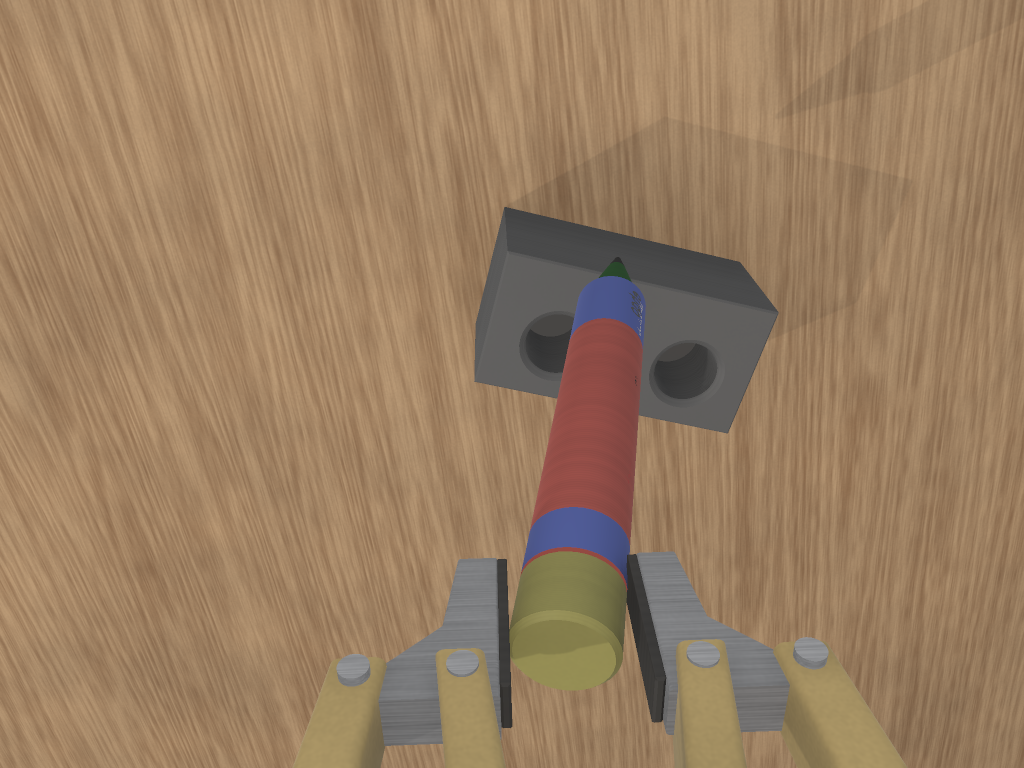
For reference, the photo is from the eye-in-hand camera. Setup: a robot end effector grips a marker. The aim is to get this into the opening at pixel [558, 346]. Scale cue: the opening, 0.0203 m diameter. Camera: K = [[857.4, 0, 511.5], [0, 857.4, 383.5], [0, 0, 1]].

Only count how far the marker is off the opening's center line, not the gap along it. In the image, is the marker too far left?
No

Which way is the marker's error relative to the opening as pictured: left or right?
Right

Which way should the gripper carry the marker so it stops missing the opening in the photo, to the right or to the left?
It should carry it to the left.

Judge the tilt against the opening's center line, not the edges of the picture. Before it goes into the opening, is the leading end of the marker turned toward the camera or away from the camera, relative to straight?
toward

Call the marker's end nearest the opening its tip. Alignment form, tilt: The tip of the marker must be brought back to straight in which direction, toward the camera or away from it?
The tip must be brought back 2° away from the camera.

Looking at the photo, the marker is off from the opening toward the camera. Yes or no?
Yes

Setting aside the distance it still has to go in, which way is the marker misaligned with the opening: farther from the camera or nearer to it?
Nearer

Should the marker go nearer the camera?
No

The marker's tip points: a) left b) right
b

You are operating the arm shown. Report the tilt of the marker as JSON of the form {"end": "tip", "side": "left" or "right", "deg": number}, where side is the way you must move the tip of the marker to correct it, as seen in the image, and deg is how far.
{"end": "tip", "side": "left", "deg": 12}
